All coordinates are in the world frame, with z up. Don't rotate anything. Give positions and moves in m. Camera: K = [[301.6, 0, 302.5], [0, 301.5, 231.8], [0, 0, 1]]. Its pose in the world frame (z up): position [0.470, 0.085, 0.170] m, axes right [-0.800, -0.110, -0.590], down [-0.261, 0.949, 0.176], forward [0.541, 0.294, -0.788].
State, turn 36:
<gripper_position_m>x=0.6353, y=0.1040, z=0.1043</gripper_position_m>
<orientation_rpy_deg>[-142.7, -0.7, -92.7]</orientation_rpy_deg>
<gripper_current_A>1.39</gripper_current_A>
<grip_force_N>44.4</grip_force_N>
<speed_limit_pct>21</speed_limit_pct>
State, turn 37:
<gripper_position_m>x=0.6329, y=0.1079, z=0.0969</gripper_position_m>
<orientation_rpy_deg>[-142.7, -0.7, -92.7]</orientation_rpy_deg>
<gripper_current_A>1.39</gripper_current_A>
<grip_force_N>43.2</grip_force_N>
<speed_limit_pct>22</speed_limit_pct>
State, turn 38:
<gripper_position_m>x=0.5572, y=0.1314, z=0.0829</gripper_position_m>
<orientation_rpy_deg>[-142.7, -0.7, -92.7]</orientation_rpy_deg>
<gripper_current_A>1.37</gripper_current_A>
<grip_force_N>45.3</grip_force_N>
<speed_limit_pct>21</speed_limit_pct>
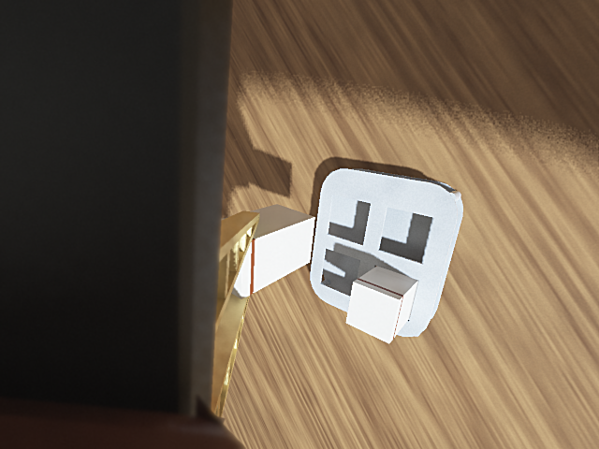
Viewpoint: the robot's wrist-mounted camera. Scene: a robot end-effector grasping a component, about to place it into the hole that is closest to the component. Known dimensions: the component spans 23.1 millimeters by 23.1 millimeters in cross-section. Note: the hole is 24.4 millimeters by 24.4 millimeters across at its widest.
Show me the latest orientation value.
[-142.7, -0.7, -92.7]

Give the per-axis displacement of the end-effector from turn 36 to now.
x=-0.0781, y=0.0274, z=-0.0214

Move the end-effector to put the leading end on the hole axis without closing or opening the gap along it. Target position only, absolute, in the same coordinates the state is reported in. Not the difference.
x=0.5493, y=0.1289, z=0.0829
